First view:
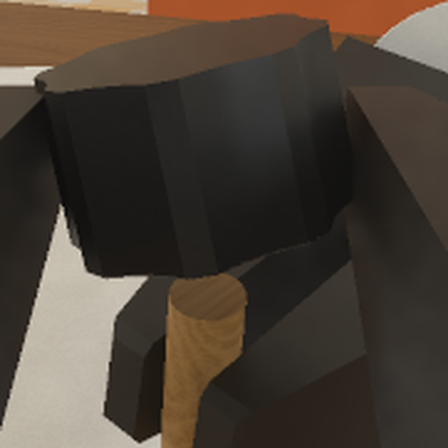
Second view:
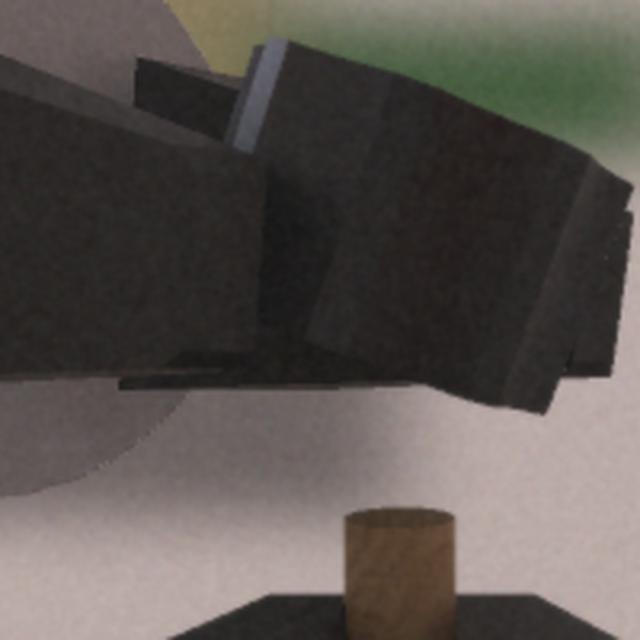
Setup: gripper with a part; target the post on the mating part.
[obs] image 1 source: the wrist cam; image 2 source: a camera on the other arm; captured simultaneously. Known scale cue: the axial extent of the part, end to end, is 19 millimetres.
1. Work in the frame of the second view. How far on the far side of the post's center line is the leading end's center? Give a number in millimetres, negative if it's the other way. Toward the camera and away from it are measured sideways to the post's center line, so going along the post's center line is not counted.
3.0
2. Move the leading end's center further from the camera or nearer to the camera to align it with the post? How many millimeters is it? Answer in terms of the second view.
Nearer, 3.0 mm
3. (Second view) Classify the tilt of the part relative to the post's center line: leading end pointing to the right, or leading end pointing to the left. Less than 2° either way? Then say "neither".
Left
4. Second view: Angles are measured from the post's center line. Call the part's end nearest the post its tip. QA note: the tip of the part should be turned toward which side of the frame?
Right
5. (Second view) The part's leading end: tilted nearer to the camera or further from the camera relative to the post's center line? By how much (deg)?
Further, 2°
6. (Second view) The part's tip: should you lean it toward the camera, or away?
toward
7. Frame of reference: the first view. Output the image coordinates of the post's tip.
(207, 294)
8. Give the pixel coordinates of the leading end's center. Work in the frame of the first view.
(216, 216)
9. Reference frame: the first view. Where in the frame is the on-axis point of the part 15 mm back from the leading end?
(188, 81)
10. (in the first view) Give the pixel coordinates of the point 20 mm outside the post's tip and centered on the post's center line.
(218, 143)
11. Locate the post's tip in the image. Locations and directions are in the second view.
(399, 517)
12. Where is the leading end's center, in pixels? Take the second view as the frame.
(364, 346)
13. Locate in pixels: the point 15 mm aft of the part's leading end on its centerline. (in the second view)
(429, 163)
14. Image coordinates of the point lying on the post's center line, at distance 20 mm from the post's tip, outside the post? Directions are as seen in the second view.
(397, 260)
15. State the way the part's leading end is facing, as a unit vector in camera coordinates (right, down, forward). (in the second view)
[-0.35, 0.92, 0.19]
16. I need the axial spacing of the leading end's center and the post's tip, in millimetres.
13.3 mm
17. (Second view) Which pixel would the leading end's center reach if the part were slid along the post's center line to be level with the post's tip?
(367, 510)
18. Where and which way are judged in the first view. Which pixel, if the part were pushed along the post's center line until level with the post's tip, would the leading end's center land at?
(208, 317)
